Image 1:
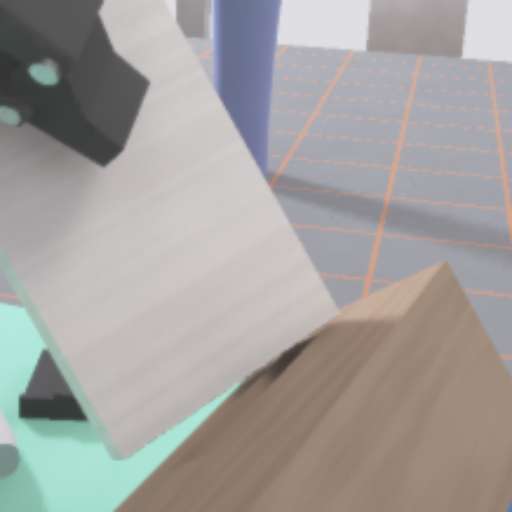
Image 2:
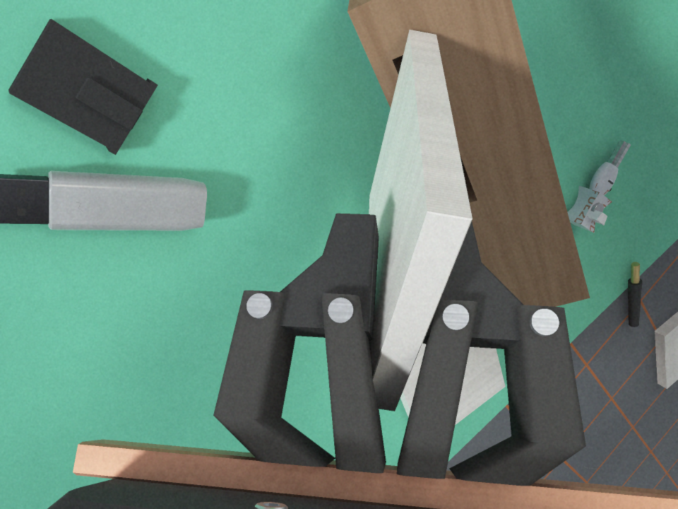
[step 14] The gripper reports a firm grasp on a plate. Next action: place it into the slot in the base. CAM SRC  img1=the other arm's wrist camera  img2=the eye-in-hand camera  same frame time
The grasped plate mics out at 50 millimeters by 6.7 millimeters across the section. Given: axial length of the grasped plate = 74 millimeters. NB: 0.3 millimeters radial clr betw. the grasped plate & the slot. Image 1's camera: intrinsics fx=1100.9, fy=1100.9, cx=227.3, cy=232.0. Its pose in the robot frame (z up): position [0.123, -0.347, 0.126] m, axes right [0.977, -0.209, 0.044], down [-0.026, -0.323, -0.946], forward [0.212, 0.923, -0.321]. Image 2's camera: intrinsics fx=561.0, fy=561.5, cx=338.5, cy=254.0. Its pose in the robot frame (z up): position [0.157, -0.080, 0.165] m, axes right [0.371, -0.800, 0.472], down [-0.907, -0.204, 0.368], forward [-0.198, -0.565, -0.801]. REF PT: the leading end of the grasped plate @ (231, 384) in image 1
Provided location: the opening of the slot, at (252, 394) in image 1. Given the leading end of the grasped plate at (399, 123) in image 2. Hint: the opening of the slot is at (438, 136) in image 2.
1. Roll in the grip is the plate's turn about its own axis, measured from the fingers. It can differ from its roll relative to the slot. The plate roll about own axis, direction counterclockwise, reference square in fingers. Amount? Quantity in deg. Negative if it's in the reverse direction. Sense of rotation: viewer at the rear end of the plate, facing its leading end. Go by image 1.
-11.8

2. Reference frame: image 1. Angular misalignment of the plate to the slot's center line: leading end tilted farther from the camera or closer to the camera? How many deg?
0.0°

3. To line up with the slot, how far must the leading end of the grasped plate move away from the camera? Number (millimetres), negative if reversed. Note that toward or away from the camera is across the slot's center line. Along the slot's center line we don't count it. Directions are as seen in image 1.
-12

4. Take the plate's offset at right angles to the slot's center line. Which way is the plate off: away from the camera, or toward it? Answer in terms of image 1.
away

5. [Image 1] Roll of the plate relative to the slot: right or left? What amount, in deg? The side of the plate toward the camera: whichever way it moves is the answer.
left, 34.6°
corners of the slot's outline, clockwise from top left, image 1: (288, 347), (319, 333), (205, 455), (168, 470)
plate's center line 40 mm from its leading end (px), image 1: (121, 191)
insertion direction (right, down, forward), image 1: [0.49, 0.87, 0.05]
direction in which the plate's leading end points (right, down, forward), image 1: [0.49, 0.87, 0.05]
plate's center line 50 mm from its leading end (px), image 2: (404, 240)
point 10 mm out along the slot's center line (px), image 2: (441, 154)
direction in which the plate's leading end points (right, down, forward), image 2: [0.06, -0.66, 0.75]
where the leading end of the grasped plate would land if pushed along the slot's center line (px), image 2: (399, 121)
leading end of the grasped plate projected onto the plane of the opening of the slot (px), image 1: (234, 390)
